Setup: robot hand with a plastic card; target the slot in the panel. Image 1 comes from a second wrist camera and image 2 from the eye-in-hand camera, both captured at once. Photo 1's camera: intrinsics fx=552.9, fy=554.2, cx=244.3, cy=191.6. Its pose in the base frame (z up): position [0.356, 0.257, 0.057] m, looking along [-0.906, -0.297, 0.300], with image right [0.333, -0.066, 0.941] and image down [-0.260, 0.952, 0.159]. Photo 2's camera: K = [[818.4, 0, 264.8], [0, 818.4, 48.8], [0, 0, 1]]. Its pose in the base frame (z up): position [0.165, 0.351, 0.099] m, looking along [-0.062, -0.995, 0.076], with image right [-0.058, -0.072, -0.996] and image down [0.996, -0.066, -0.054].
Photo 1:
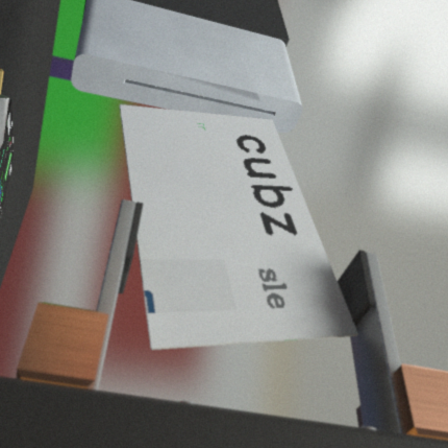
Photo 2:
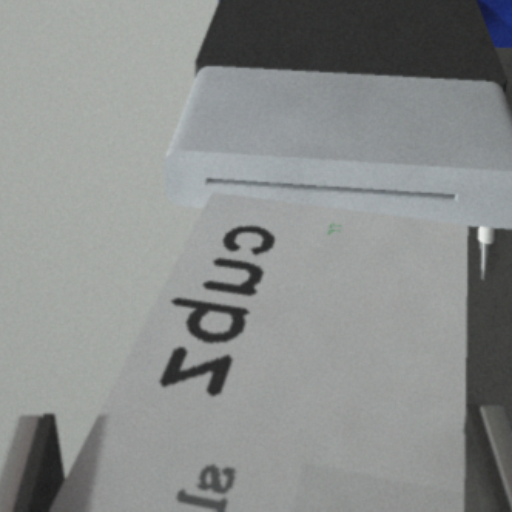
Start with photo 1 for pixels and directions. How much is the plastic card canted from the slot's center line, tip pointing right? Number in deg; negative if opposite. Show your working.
Tip at (199, 113)
50 mm back along its center line: (230, 226)
If it were straight, that would be at (207, 224)
The difference has a component of 23.2 px right
At about 3.57 px/mm, that's 23.2 / 3.57 = 6.5 mm
Its back end leans asin(6.5 / 50) = 7° that way, so its tip points left
=> -7
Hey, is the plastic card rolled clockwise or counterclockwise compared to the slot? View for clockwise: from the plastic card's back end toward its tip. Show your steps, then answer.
Across its tip, its midline runs from (124, 105) to (268, 120)
Matched to the slot, that would run from (124, 104) to (267, 121)
So it's rolled about 2° counterclockwise
=> counterclockwise
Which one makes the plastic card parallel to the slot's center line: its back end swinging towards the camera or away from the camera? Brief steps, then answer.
Tip at (199, 113)
50 mm back along its center line: (230, 226)
If it were straight, that would be at (207, 224)
The difference has a component of 5.0 px away from the camera
At about 2.32 px/mm, that's 5.0 / 2.32 = 2.2 mm
Its back end leans asin(2.2 / 50) = 3° that way, so its tip points towards the camera
=> towards
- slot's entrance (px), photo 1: (202, 98)
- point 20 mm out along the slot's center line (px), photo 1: (205, 135)
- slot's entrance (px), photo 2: (330, 189)
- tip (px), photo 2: (335, 209)
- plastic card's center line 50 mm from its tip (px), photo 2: (287, 394)
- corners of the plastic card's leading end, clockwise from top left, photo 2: (218, 192), (460, 223), (460, 226), (218, 195)
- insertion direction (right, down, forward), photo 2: [0.09, -0.41, 0.91]
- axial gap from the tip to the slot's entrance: 8.0 mm
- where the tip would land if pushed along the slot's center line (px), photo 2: (336, 187)
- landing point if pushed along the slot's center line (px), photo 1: (198, 99)
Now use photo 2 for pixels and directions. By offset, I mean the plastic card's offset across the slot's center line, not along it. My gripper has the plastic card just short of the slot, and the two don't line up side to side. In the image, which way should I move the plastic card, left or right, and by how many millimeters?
Left, 1.3 mm
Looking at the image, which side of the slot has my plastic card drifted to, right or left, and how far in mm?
Right, 1.3 mm
